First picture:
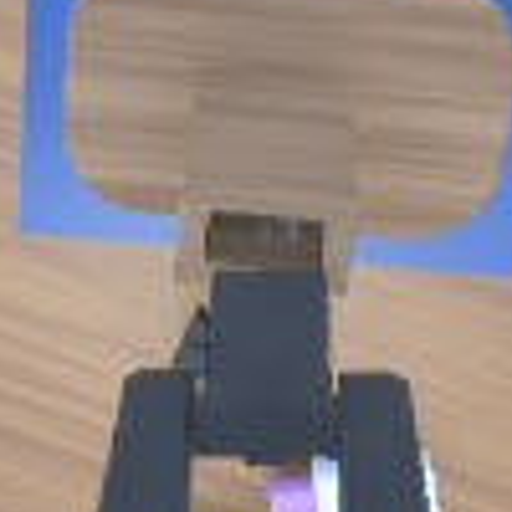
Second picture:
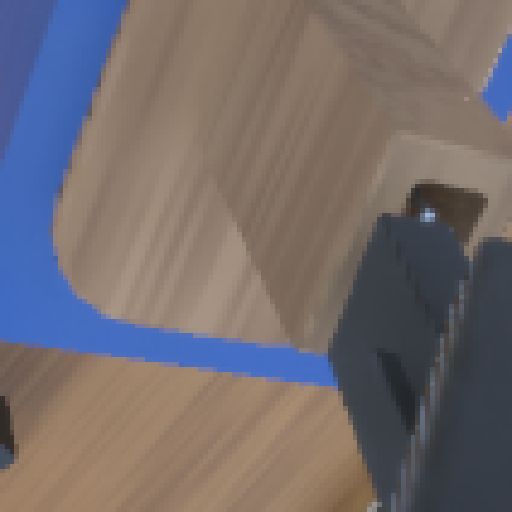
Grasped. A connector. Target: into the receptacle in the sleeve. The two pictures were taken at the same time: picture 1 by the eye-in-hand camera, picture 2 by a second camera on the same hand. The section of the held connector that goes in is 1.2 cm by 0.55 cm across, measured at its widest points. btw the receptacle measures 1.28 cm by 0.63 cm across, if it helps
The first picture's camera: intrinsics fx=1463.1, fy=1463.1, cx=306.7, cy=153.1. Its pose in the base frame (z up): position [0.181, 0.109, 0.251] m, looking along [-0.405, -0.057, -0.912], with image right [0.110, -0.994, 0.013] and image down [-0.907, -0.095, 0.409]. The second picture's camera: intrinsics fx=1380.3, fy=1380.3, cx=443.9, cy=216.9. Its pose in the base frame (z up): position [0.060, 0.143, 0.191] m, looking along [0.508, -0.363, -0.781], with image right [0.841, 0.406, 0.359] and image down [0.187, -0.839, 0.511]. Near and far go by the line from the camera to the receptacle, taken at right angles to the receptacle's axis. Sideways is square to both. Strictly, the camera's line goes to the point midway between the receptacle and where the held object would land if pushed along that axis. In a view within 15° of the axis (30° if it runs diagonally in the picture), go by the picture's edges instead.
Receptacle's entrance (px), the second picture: (418, 261)
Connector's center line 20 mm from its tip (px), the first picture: (266, 413)

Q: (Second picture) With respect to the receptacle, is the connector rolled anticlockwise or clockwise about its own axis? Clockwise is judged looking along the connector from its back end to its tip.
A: Anticlockwise

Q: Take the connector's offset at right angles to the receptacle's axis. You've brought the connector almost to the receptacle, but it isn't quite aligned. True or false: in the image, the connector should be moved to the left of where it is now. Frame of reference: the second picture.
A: False

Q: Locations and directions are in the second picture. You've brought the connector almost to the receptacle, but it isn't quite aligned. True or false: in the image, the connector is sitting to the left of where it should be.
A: True
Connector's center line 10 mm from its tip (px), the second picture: (425, 376)

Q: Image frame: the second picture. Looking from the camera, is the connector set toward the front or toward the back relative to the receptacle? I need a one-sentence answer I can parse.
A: It is set toward the front.

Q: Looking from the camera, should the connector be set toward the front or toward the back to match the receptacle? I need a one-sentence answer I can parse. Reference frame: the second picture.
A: It should be set toward the back.
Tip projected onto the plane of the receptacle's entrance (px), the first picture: (270, 272)
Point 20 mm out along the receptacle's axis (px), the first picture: (262, 341)
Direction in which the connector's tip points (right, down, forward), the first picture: [-0.01, -0.50, 0.87]
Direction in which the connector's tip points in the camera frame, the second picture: [-0.27, -0.50, 0.82]

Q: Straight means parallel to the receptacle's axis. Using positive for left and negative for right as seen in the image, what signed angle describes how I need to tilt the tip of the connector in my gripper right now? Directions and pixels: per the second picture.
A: 4°

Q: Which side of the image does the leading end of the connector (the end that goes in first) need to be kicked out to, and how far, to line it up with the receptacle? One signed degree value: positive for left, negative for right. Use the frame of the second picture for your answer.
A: 4°
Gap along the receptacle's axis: 4 mm
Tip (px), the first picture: (269, 288)

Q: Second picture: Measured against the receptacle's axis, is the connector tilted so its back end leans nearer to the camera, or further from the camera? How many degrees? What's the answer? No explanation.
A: Nearer, 4 degrees
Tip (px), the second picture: (387, 290)
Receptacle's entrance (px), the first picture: (265, 241)
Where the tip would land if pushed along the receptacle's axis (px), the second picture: (371, 262)
